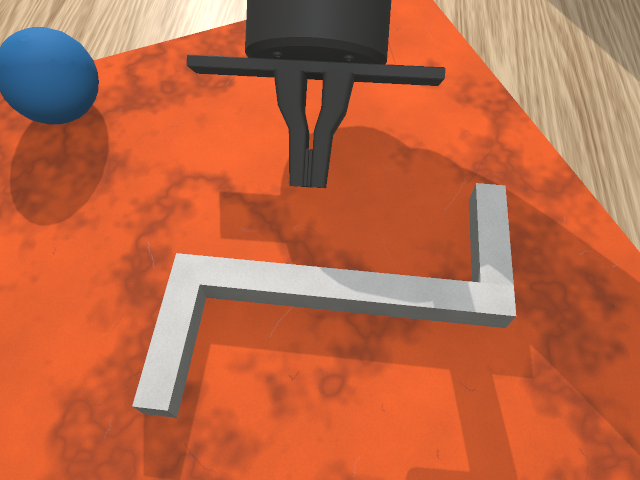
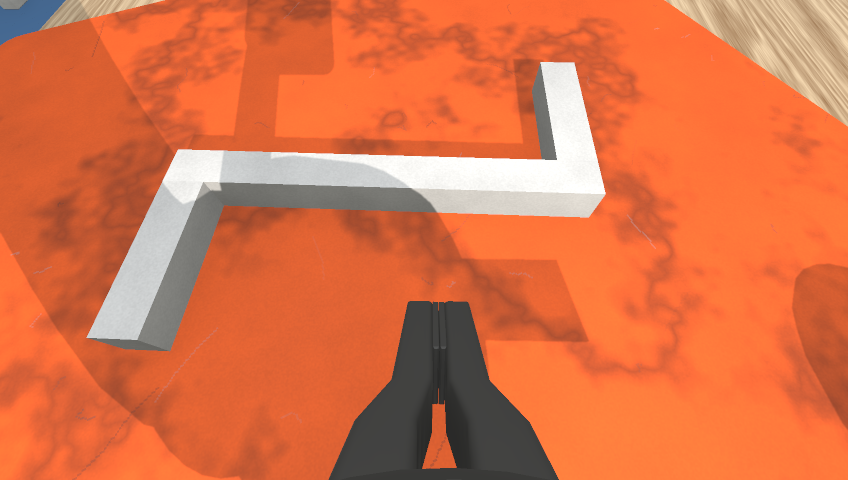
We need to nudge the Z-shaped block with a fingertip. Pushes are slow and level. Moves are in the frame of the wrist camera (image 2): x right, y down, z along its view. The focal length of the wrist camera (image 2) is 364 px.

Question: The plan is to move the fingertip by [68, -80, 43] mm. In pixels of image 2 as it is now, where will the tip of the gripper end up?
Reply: [595, 113]

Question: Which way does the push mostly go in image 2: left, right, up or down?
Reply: up

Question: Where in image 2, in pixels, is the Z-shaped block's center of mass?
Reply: [384, 183]

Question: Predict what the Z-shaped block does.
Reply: It slides, and turns counterclockwise by about 20° (seen from above).
